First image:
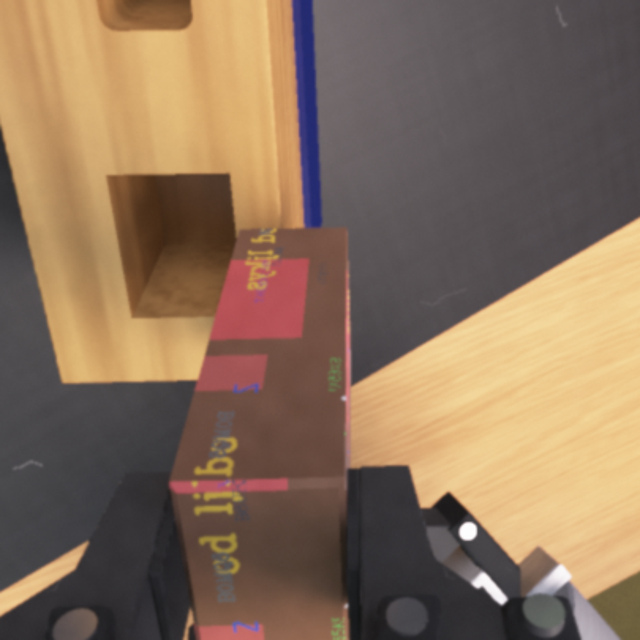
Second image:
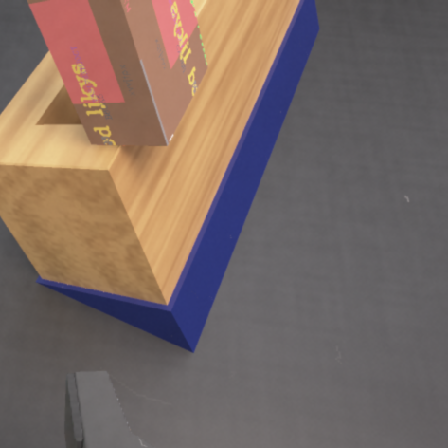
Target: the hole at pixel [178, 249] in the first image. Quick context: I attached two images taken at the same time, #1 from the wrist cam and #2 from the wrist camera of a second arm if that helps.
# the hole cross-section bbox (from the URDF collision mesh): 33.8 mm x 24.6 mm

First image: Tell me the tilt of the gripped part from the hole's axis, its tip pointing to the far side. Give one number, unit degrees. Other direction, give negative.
0

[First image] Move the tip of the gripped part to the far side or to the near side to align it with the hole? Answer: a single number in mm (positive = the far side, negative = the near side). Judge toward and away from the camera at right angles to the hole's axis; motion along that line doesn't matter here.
-3

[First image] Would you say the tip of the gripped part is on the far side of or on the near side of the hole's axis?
far side

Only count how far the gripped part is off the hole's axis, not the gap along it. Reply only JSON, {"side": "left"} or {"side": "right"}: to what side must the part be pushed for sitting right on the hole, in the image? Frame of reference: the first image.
{"side": "left"}

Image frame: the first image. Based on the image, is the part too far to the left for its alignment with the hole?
No

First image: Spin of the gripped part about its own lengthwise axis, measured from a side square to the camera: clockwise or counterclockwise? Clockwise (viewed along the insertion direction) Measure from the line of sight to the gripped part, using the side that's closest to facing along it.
counterclockwise

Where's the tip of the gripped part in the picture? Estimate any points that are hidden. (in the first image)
(297, 291)

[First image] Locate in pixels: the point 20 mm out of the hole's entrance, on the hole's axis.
(158, 297)

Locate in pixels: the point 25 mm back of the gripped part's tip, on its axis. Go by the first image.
(290, 357)

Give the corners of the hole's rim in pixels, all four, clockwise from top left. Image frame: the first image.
(105, 174), (230, 172), (244, 316), (131, 318)

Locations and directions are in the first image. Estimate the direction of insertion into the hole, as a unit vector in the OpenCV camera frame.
[-0.04, -0.47, 0.88]

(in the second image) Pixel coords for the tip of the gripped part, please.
(150, 108)

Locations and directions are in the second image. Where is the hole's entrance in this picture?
(91, 88)

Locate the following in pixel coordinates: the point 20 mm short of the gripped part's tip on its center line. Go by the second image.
(129, 44)

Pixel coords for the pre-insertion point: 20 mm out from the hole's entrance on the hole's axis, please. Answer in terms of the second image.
(68, 30)

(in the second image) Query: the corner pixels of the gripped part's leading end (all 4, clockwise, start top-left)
(137, 77), (204, 73), (166, 146), (96, 144)

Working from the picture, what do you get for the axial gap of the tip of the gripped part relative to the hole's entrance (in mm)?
0 mm

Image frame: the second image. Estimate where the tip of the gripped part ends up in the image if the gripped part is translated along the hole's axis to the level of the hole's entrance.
(150, 109)

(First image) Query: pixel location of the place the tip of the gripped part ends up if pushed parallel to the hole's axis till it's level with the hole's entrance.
(297, 291)
